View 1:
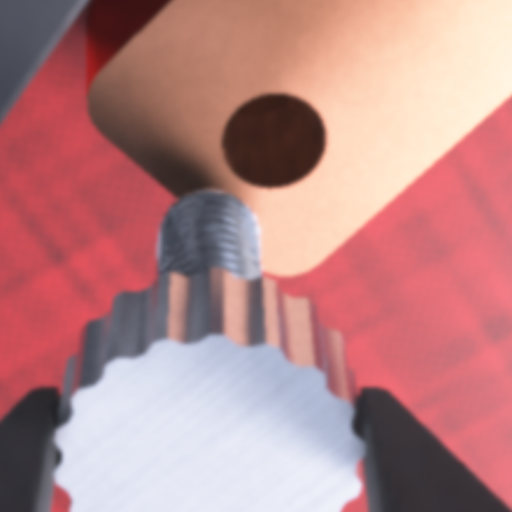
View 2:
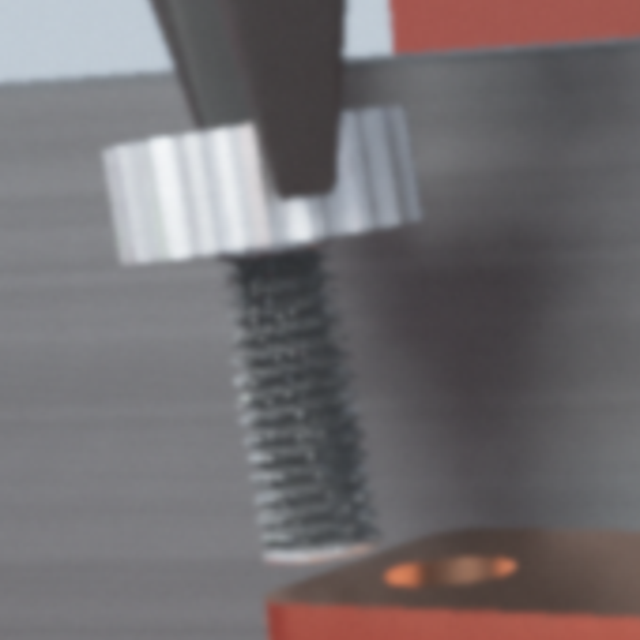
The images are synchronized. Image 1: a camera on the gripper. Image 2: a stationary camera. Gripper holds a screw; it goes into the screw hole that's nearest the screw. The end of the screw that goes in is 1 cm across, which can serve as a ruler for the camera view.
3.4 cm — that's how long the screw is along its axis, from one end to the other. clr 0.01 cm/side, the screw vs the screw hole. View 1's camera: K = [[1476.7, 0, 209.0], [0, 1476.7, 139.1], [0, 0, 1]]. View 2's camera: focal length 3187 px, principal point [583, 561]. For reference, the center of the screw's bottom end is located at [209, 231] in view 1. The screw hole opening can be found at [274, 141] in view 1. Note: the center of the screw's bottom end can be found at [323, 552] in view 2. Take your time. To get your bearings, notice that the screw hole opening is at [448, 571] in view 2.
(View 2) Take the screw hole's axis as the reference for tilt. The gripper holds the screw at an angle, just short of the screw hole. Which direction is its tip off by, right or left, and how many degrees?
Right, 3 degrees

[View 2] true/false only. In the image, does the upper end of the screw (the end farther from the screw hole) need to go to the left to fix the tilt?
false

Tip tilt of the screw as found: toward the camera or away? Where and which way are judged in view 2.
As found, the tip is tilted 4° toward the camera.

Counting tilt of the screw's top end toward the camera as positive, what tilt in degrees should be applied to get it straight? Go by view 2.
4°

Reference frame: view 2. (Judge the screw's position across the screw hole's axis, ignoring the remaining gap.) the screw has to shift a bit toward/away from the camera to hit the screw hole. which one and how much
toward, 5 mm

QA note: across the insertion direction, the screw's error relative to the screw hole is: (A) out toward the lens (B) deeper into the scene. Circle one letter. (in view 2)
B

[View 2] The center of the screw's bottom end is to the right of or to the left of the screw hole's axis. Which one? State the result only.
left

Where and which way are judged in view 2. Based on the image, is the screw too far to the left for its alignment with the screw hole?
Yes
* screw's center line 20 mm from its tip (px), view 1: [209, 353]
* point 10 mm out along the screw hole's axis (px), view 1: [287, 189]
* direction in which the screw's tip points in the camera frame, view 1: [0.00, -0.47, 0.88]
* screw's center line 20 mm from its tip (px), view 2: [284, 305]
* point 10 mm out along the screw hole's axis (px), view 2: [437, 446]
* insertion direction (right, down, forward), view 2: [0.08, 0.98, 0.19]
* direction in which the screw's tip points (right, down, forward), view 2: [0.15, 0.98, 0.13]
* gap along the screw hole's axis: 2 mm
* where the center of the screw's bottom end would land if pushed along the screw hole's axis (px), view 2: [325, 572]
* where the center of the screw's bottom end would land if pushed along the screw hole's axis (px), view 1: [208, 223]

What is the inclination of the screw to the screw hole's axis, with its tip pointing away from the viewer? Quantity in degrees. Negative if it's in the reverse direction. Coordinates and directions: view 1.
-2

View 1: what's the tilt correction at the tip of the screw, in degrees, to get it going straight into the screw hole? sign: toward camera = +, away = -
-2°
